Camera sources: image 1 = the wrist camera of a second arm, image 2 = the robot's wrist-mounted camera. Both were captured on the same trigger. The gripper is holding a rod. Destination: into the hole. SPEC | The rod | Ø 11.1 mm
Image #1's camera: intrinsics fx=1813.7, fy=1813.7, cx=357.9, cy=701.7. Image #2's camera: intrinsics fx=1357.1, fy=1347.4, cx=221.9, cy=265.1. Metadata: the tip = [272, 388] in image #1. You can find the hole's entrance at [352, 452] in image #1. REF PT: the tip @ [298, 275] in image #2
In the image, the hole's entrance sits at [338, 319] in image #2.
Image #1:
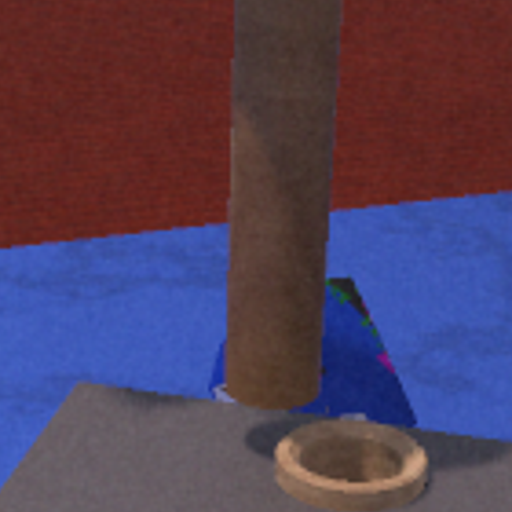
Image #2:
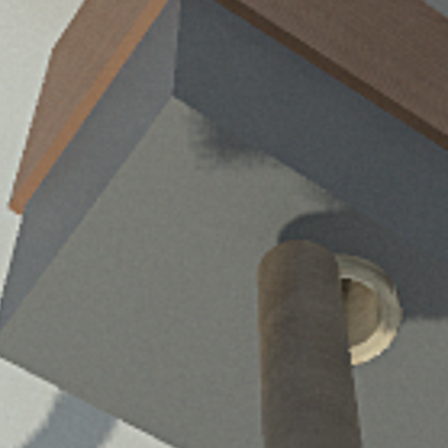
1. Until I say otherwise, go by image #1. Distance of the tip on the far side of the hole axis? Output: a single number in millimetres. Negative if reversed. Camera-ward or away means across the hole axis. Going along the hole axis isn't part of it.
6.6
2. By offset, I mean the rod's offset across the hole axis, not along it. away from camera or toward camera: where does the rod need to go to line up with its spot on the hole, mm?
toward camera, 6.6 mm
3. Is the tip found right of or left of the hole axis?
Left
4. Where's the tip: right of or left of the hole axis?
Left
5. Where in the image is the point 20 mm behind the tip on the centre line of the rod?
[279, 223]
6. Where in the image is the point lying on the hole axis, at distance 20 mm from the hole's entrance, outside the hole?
[363, 288]
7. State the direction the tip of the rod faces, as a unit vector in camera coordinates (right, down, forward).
[-0.07, 0.82, 0.57]
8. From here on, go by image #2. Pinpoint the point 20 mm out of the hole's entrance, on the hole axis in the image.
[349, 406]
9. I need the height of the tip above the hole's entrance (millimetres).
4.3
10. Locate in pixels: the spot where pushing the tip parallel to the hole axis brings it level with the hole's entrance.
[297, 258]
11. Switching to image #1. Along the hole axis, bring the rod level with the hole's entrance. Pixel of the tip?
[270, 421]
